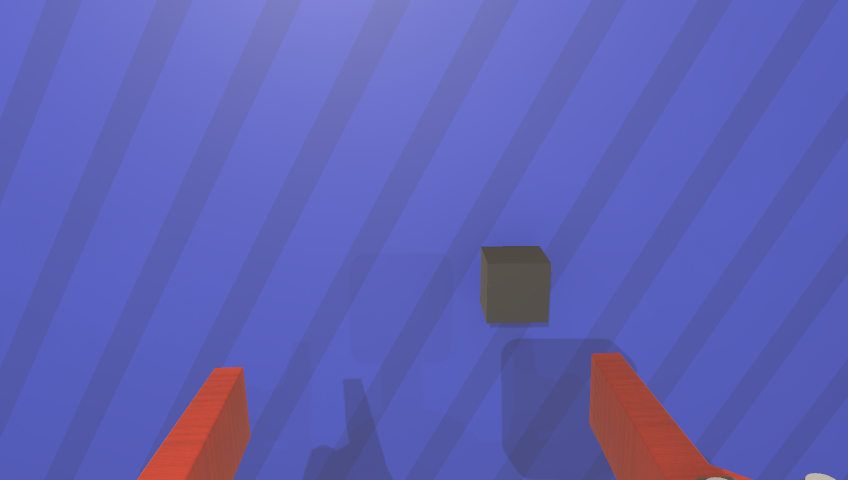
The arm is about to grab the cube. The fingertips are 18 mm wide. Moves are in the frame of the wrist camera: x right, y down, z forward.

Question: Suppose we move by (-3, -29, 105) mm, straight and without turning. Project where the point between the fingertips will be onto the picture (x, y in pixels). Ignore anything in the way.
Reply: (414, 256)

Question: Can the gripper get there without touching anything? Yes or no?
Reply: No
